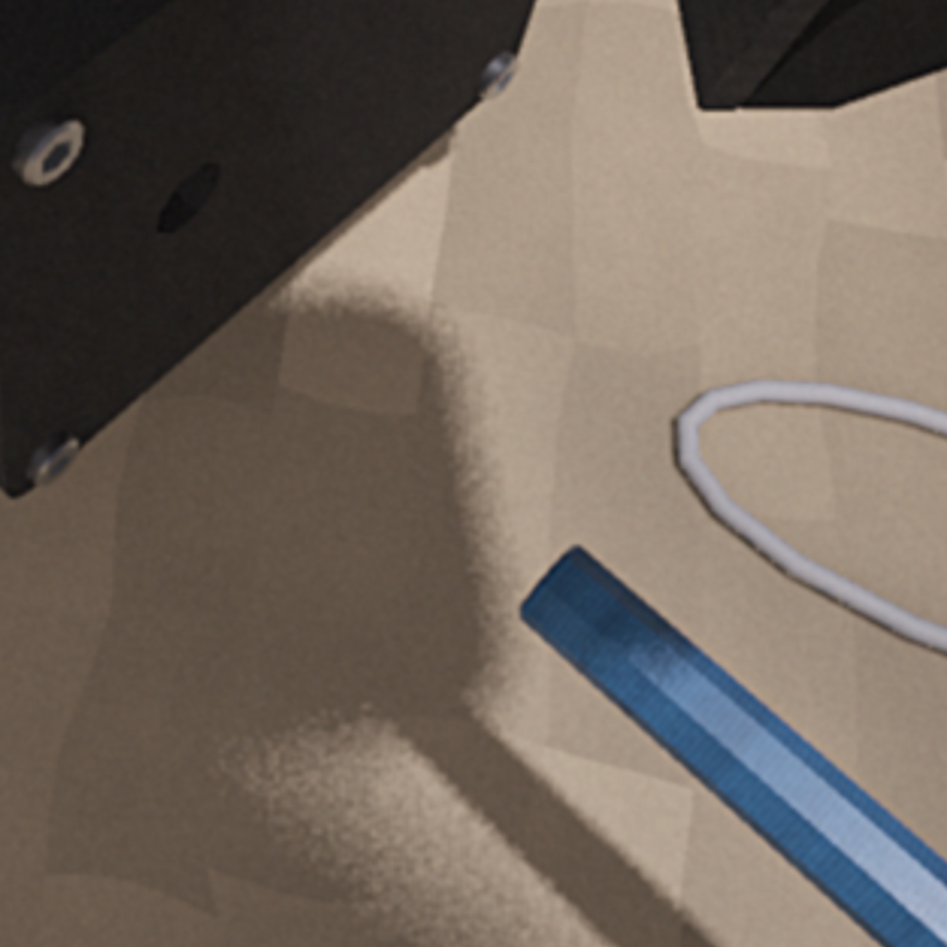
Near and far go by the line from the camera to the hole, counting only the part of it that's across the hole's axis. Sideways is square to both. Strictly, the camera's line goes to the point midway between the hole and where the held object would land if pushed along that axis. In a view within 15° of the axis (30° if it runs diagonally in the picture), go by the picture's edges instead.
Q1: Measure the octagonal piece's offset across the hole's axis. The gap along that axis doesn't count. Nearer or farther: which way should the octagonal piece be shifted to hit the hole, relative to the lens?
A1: Nearer
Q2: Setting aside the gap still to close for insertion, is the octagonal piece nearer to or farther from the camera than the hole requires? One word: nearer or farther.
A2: farther
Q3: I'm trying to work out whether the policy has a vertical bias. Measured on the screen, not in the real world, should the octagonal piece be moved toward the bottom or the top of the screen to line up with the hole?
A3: Top
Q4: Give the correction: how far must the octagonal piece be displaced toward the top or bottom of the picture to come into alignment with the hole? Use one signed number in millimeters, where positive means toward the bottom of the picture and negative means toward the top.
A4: -4.4 mm
